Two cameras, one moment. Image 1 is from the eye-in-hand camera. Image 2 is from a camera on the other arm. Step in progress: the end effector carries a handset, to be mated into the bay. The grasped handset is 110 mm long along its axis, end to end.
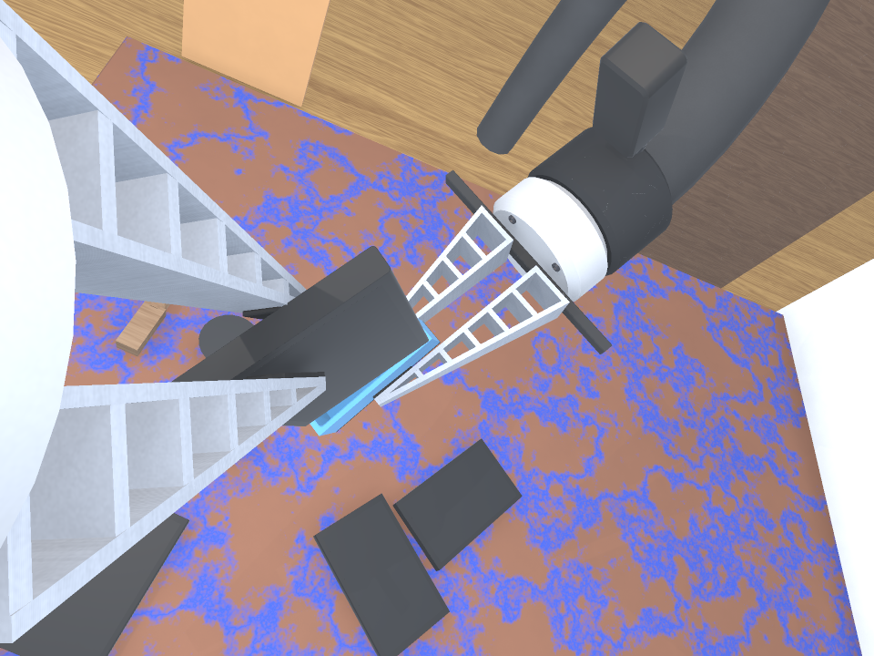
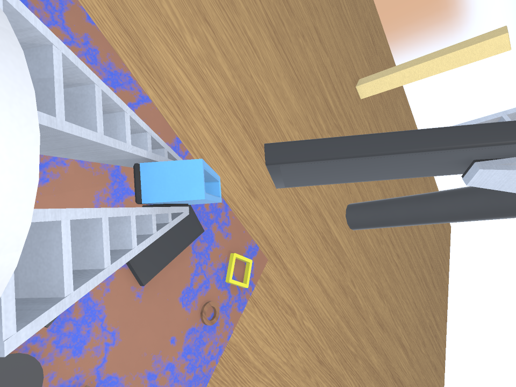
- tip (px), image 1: [362, 376]
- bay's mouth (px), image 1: [365, 375]
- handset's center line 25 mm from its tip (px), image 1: [349, 369]
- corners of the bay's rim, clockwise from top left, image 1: [308, 412], [411, 323], [423, 338], [320, 427]
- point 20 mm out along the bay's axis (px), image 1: [352, 375]
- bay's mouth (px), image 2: [214, 185]
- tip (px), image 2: [271, 170]
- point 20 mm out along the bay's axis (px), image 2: [256, 182]
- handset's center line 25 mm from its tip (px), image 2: [325, 166]
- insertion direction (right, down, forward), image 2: [-1.00, 0.07, -0.02]
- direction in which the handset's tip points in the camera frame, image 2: [-0.99, 0.08, 0.11]
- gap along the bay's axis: 27.4 mm
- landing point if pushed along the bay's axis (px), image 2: [212, 174]
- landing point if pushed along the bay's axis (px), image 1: [379, 376]
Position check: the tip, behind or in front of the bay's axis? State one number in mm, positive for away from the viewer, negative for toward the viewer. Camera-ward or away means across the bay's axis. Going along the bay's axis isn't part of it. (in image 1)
-6.8
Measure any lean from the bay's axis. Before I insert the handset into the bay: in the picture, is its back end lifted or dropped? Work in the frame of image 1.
Lifted
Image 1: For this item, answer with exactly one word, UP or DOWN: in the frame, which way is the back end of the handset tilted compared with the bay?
UP
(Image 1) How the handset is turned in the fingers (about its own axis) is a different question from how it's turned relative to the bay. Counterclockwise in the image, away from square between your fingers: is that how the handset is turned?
Yes
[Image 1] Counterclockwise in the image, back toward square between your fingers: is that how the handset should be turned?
No
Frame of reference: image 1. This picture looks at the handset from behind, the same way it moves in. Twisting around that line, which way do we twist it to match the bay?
Counterclockwise.
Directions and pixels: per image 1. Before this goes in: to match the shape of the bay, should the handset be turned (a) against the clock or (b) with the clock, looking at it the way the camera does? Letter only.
a
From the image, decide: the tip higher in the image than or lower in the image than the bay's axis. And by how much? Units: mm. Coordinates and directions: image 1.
0.1 mm lower
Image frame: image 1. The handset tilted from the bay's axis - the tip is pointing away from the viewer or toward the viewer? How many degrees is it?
6 degrees away
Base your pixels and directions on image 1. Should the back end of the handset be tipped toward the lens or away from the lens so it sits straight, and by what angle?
Away from the lens, 6°
